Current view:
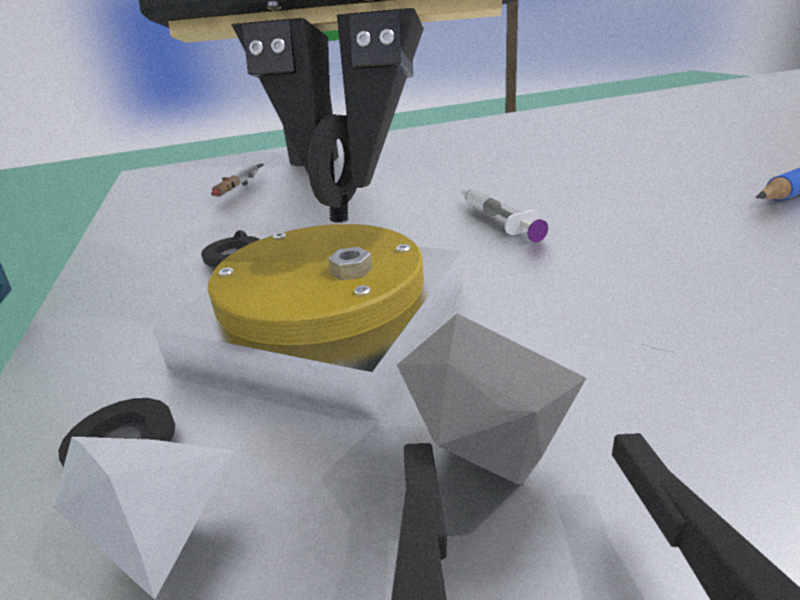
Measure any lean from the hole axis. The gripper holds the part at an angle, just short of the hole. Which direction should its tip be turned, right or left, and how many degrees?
Right, 6 degrees
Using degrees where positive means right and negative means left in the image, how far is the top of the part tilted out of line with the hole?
6°
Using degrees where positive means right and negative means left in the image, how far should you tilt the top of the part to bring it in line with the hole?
-6°
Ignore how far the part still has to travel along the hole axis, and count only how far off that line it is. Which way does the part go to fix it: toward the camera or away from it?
Toward the camera, 14.5 mm.
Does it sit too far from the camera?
Yes.
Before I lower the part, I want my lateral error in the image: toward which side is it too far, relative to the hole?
The left.
